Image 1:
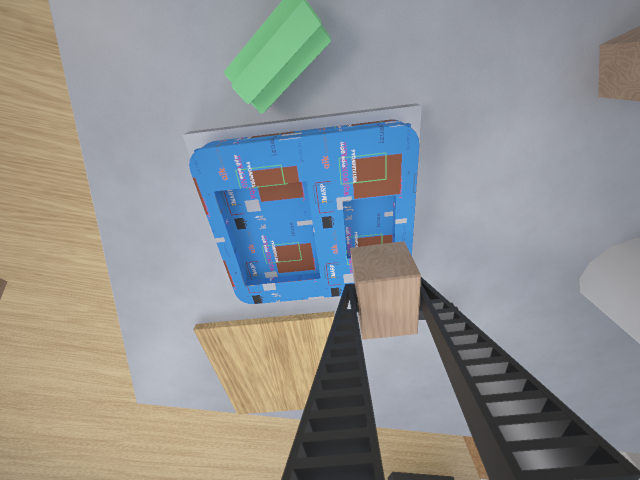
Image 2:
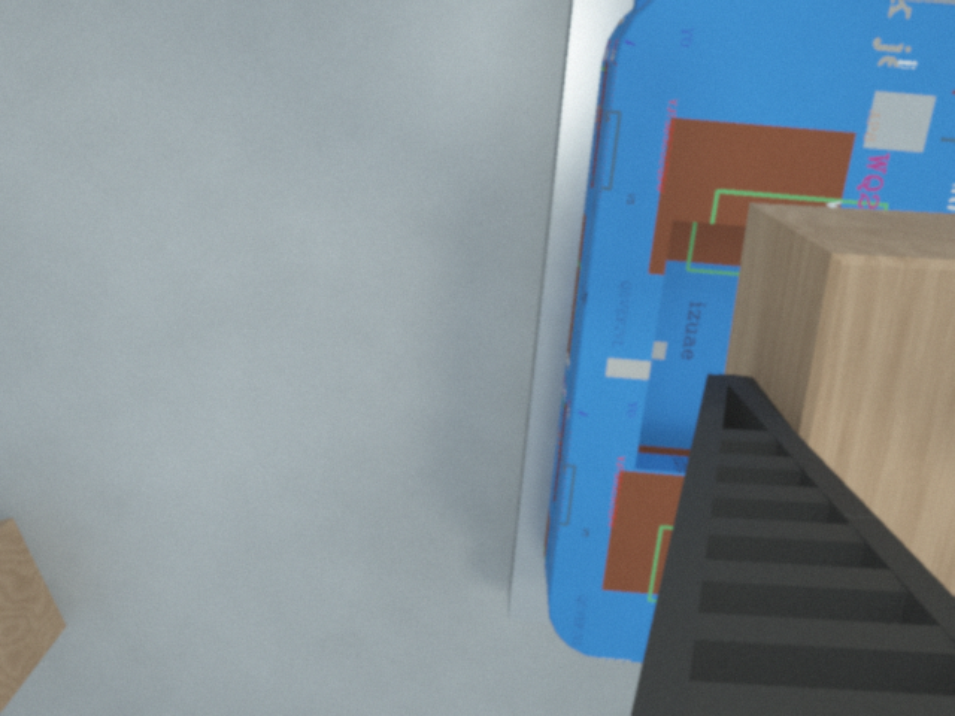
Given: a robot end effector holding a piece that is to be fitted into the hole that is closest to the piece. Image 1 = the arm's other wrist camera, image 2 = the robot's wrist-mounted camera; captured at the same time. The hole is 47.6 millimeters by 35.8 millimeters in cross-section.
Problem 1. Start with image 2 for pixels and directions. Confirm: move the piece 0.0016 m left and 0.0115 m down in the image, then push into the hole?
Yes. It's already straight, so go ahead.
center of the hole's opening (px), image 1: (369, 229)
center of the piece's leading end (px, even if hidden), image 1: (378, 272)
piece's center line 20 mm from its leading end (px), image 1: (384, 294)
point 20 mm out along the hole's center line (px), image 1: (374, 244)
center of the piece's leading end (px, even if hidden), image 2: (837, 363)
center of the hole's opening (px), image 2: (751, 358)
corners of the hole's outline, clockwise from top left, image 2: (672, 220), (879, 237), (822, 484), (634, 468)
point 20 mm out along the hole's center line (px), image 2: (784, 400)
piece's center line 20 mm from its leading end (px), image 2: (898, 419)
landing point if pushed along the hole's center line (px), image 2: (767, 297)
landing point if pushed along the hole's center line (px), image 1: (369, 243)
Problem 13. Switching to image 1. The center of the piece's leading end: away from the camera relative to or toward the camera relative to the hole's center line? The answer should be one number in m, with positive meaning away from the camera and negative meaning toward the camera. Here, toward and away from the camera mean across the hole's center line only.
+0.0111
